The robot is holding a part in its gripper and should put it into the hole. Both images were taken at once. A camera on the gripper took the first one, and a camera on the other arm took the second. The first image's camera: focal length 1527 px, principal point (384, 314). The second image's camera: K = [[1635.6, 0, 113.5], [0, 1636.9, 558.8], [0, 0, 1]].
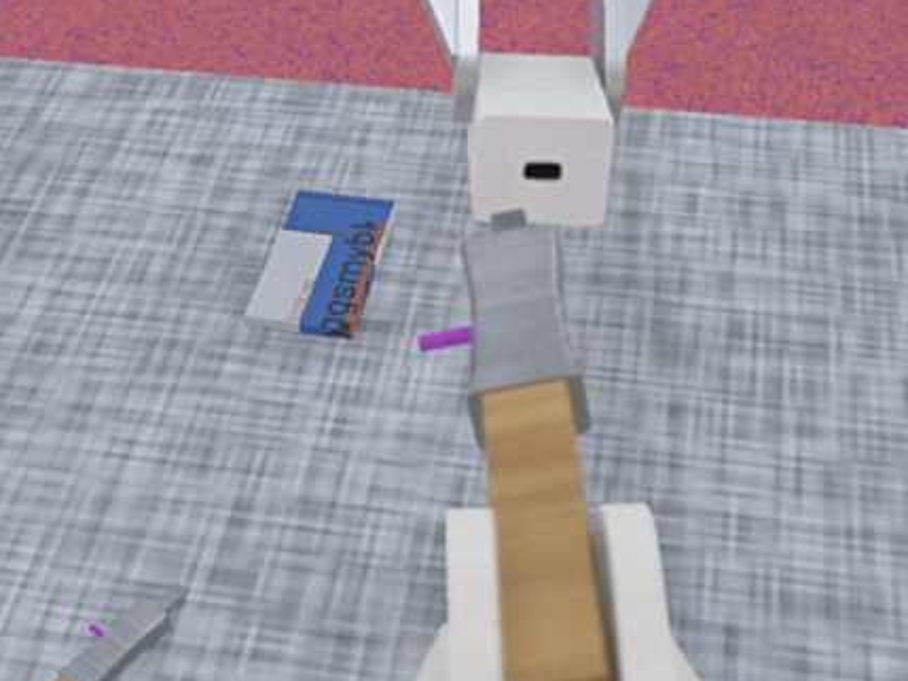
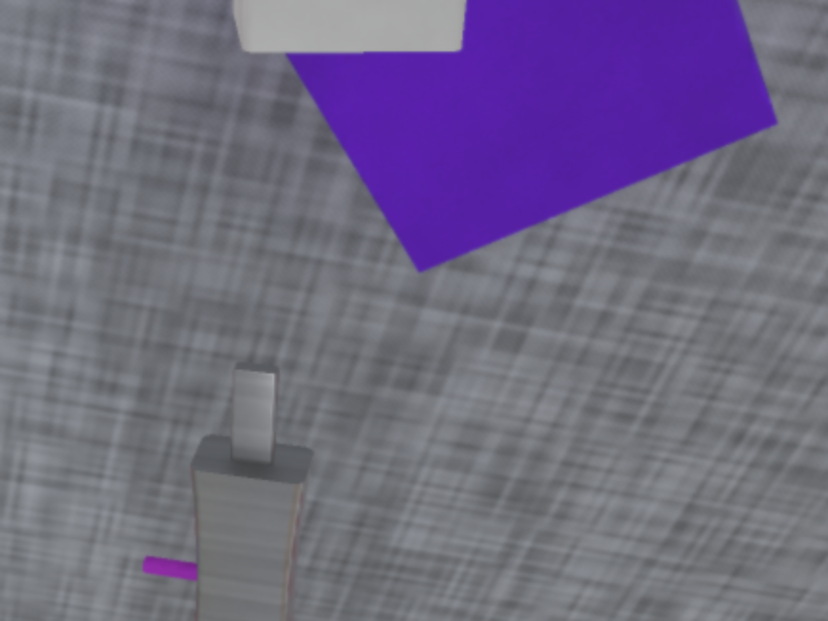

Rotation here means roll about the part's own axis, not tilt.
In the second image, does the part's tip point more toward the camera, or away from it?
Toward
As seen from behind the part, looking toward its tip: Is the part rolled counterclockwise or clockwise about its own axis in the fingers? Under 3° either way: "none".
Counterclockwise
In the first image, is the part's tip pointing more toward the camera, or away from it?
Away
